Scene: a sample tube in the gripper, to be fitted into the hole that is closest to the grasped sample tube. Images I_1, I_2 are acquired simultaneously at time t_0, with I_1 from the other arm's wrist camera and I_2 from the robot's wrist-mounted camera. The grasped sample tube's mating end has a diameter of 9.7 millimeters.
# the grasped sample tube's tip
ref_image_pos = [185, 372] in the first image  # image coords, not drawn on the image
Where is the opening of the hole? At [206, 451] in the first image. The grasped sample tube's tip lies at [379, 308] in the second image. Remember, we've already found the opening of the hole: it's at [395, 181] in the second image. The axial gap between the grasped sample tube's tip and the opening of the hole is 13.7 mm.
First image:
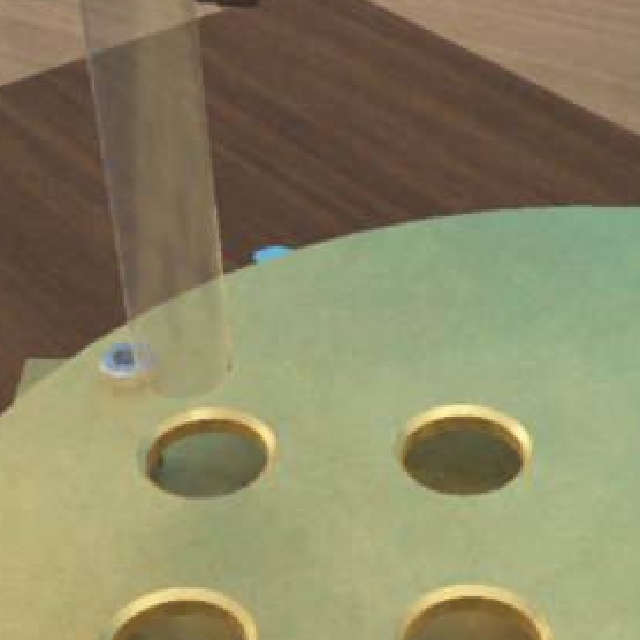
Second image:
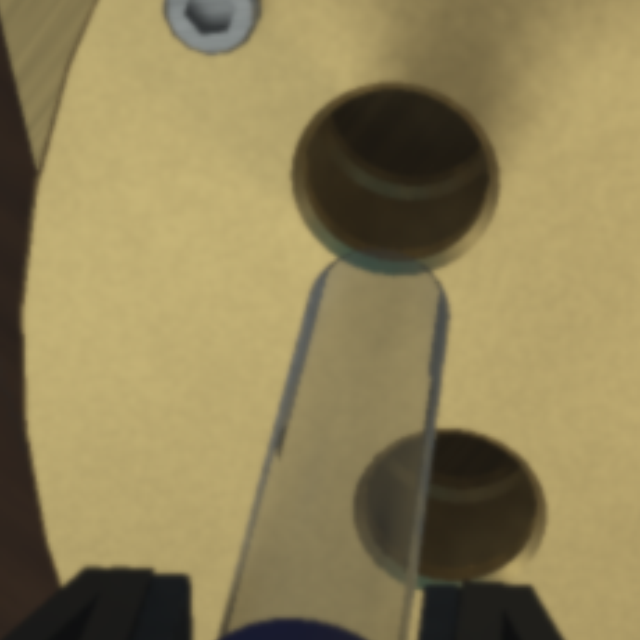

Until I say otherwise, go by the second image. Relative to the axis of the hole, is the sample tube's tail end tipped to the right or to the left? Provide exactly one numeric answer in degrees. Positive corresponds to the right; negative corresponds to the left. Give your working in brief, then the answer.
Tip at [379, 308]
30 mm back along its center line: [332, 543]
If it were straight, that would be at [332, 543]
The difference has a component of 0.2 px to the right
At about 18.16 px/mm, that's 0.2 / 18.16 = 0.0 mm
Its tail end leans asin(0.0 / 30) = 0° that way
Final answer: 0
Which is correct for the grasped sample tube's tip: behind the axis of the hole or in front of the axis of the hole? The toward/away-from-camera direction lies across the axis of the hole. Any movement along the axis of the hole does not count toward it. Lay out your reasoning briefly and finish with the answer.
The second image: tip at [379, 308], hole at [395, 181]
The first image: tip at [185, 372], hole at [206, 451]
Let g be the gap along the axis, d the offset away from the second image's camera, and s the offset to the right in the second image
s ≈ 0.7 mm
In the second image it looks 8.6 mm out along the axis: 0.39 g + 0.92 d = 8.6
In the first image it looks 8.3 mm out along the axis: 0.76 g - 0.56 d - 0.32 s = 8.3
Solving: g = 13.8 mm, d = 3.5 mm
Final answer: Behind
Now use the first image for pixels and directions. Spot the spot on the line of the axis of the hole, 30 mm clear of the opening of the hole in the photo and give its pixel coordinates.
[177, 217]
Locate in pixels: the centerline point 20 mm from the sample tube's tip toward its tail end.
[163, 203]
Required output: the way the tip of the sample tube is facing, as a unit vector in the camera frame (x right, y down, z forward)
[0.01, 0.79, 0.62]
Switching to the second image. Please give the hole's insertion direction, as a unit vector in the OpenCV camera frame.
[0.03, -0.44, 0.90]
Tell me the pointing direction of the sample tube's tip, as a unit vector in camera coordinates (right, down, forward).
[0.03, -0.44, 0.90]
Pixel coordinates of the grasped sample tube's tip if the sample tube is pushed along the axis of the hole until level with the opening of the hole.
[395, 226]
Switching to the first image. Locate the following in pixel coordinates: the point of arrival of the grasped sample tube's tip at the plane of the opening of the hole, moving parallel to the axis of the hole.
[198, 473]
